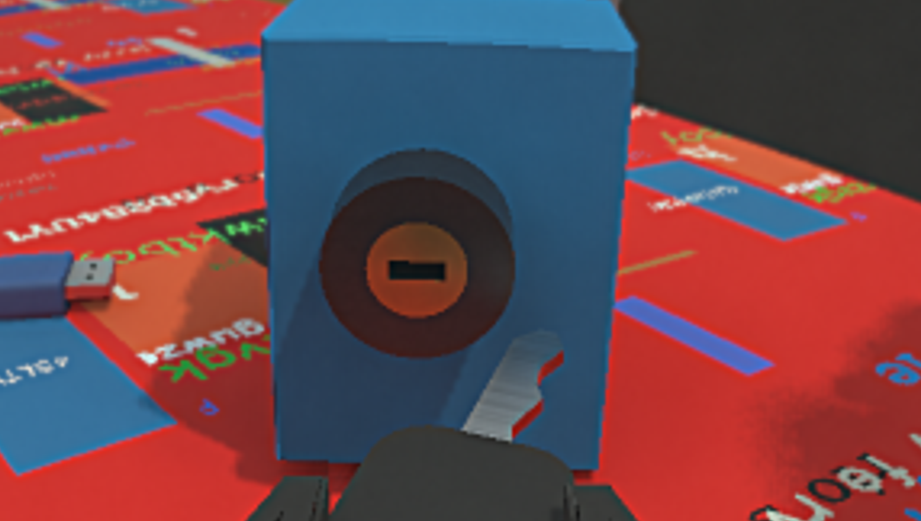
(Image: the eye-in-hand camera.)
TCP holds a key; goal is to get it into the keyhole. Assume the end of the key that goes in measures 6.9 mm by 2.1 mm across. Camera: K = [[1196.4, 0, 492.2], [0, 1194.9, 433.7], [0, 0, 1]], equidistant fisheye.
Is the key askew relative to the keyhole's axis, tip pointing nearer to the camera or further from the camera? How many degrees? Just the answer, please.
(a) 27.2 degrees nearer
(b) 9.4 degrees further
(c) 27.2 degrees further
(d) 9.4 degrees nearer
d

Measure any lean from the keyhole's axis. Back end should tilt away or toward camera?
toward

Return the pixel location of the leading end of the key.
[547, 338]

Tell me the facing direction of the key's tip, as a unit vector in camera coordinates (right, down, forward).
[0.32, -0.60, 0.74]

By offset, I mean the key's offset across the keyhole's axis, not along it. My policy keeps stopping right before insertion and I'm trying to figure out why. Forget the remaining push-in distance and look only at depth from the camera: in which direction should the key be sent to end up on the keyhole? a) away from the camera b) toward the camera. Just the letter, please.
b

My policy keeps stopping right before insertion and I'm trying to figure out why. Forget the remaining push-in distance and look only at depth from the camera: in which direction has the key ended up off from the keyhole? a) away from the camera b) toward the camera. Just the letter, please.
a

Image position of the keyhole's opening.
[416, 270]

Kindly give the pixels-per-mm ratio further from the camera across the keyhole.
7.3

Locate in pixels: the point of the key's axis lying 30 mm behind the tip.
[467, 487]

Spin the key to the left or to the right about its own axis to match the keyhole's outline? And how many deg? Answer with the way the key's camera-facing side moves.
0.0 degrees

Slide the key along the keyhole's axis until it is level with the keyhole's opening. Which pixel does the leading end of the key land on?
[545, 320]

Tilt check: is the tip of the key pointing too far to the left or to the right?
right

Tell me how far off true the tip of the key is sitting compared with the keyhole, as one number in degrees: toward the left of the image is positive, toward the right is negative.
-18.6°

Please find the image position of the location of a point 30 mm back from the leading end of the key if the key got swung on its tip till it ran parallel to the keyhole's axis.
[559, 461]

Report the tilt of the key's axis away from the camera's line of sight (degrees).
37.2 degrees
